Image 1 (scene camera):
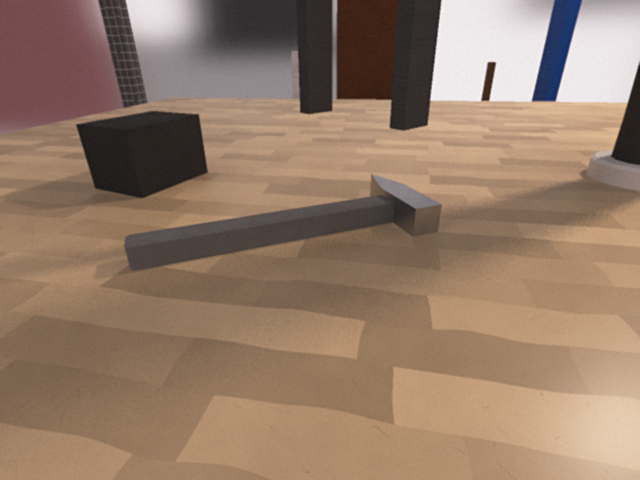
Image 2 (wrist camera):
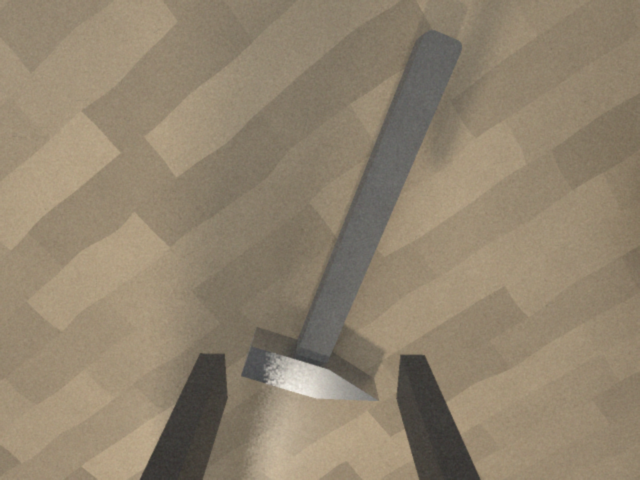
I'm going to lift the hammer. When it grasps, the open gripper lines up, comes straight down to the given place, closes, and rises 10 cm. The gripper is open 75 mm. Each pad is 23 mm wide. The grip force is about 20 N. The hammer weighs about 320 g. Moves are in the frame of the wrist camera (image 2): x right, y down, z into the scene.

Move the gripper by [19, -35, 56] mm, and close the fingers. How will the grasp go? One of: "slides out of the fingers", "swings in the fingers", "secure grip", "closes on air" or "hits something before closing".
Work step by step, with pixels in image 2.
Open fingertips: [281, 281] and [411, 282]
Their height above the table: 20 mm
Way in: clear.
Between the pads: nothing. They close 3 mm short of it.
Answer: closes on air
